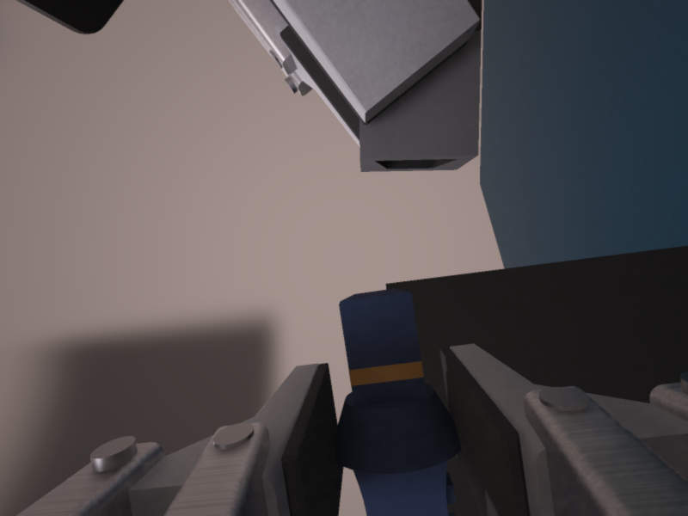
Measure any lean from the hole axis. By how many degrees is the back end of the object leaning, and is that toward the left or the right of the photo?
8°, toward the right.
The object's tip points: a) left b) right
a
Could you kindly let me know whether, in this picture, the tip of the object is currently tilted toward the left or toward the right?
The tip is tilted toward the left.
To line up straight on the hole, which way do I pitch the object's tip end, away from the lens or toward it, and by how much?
Toward the lens, 2°
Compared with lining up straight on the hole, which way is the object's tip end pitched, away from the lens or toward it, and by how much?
Away from the lens, 2°
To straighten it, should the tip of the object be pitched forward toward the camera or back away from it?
The tip should be pitched forward toward the camera.
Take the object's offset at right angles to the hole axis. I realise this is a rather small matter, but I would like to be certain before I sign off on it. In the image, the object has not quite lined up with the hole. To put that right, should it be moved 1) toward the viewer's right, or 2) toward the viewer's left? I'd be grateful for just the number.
1
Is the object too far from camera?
No
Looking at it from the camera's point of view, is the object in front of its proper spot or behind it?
front
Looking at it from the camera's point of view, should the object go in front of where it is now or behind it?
behind
